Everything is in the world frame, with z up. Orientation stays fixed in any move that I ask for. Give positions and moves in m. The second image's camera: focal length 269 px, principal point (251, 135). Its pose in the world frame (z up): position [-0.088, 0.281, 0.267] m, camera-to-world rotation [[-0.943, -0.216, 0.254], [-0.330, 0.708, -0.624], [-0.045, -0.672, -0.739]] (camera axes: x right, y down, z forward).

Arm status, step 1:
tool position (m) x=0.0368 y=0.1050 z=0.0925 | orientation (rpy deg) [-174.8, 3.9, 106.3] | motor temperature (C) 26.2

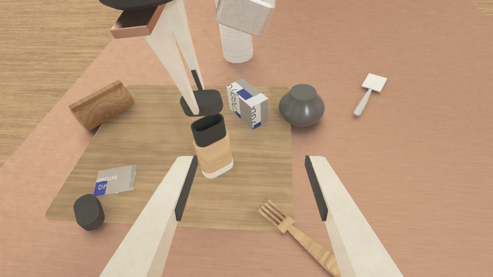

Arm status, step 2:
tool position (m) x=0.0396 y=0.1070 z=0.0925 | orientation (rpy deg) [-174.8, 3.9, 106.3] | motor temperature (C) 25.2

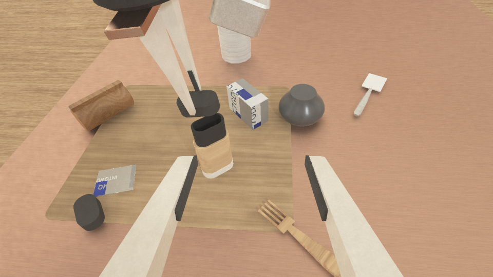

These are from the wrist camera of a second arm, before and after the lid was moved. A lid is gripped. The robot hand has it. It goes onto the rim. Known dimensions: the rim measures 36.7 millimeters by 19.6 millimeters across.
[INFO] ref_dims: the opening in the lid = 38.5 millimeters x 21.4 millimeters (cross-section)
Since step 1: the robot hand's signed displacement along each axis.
x=0.0028 y=0.0020 z=0.0000
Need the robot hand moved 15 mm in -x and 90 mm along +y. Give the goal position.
x=0.0246 y=0.1970 z=0.0925
